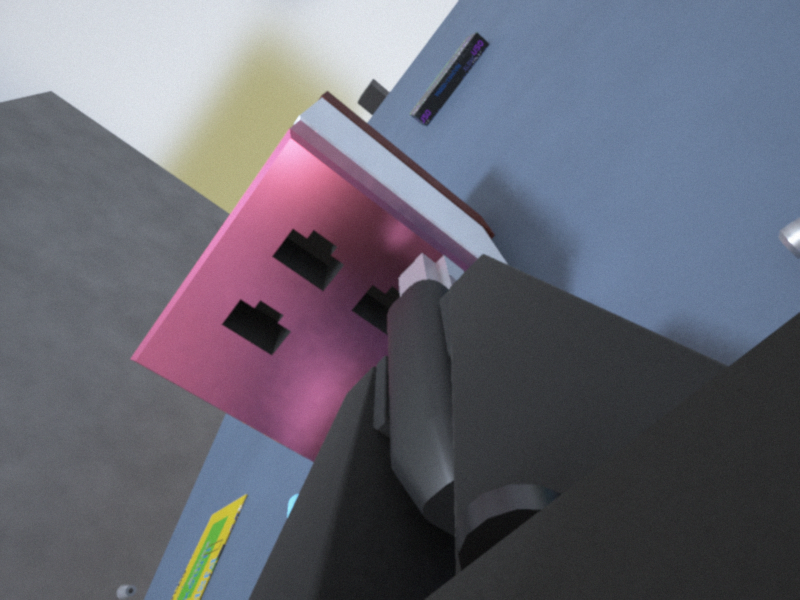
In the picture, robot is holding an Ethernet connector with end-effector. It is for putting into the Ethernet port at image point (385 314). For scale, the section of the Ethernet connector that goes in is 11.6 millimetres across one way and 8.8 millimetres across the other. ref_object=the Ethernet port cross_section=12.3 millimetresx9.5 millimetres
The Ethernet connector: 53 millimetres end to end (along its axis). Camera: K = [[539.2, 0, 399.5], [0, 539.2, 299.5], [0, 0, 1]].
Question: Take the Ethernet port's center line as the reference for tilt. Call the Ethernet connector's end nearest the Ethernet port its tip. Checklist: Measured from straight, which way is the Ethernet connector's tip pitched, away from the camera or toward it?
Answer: The tip is pitched 4° toward the camera.
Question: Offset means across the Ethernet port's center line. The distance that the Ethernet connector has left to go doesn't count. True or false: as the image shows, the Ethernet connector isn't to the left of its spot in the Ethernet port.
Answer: True
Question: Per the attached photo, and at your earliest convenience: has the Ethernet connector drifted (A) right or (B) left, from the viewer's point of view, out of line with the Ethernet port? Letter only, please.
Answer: A
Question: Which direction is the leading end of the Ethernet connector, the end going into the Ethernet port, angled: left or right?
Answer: right
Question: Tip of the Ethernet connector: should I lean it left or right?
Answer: Left.
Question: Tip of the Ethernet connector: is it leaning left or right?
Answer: Right.
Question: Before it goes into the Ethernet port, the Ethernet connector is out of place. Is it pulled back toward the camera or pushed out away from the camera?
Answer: Pulled back
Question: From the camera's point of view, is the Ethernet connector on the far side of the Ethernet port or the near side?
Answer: The near side
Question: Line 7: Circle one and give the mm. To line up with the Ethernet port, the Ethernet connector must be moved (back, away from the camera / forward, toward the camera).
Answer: Back, away from the camera, 8.8 mm
